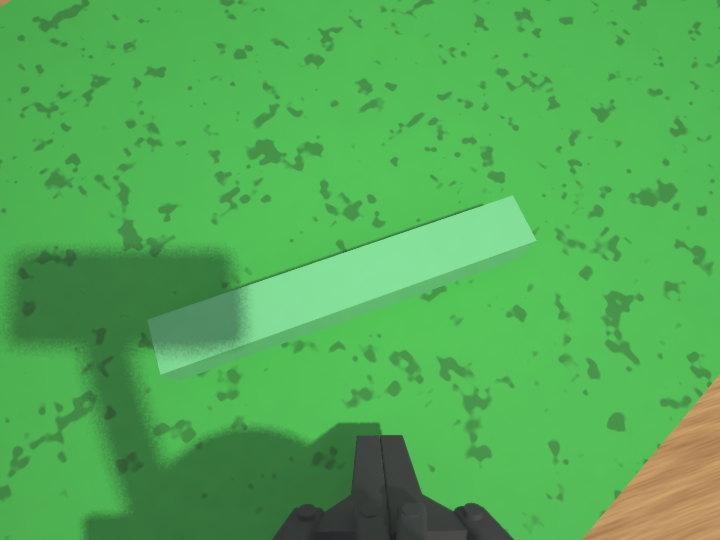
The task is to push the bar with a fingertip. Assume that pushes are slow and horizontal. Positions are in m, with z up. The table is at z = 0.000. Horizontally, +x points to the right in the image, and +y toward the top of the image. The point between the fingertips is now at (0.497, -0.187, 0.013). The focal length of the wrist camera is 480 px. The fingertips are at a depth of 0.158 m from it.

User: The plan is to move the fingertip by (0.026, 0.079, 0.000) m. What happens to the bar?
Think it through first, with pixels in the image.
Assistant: The push goes from (379, 464) to (443, 242).
In the image, it goes mostly up.
The center of mass is at (349, 286).
The push's line passes right of the center of mass.
Pushing up, right of the center of mass, turns it counterclockwise.
Answer: It slides, and turns counterclockwise by about 15° (seen from above).

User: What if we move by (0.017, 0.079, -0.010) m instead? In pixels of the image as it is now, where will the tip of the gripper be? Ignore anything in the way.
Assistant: (418, 252)
